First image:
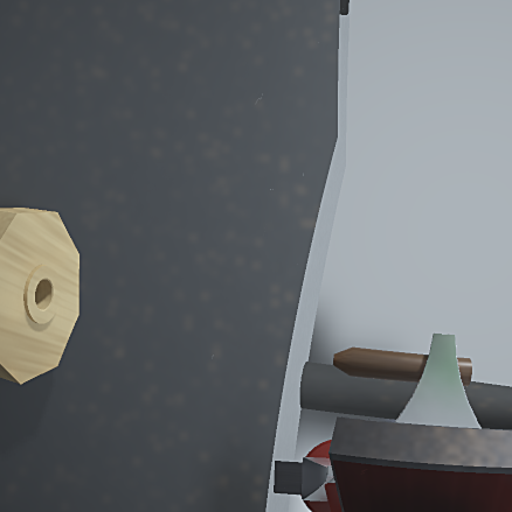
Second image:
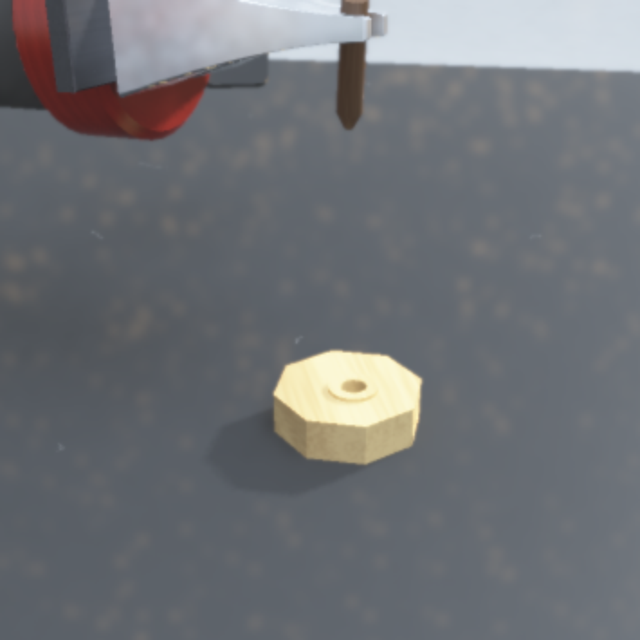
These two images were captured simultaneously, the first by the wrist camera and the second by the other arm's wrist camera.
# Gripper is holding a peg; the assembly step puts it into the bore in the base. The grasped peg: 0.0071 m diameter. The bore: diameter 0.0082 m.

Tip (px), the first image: (333, 359)
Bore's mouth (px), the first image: (44, 294)
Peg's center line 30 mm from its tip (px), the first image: (456, 371)
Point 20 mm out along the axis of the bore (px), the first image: (102, 306)
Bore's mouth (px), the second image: (353, 385)
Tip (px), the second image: (348, 127)
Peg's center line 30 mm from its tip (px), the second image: (354, 10)
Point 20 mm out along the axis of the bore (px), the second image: (354, 327)
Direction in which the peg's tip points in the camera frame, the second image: [-0.04, 0.77, 0.64]
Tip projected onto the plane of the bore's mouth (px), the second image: (344, 393)
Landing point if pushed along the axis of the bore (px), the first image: (49, 311)
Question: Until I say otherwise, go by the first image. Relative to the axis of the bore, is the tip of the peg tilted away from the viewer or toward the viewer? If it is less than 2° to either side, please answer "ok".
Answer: Toward
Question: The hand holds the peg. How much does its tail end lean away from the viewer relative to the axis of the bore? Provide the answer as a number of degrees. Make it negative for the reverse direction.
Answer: 7
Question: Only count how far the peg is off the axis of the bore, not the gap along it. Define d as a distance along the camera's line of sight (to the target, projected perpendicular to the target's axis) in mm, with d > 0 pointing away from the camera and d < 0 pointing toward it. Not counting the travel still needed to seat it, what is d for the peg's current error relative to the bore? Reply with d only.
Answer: 4
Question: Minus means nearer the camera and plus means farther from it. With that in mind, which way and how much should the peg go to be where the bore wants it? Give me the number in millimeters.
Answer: -4 mm
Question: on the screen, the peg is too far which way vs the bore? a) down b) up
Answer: a
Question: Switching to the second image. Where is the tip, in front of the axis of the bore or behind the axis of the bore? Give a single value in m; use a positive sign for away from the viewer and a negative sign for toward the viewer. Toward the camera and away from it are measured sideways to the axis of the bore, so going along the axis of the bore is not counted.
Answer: -0.005
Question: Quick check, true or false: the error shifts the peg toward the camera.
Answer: True
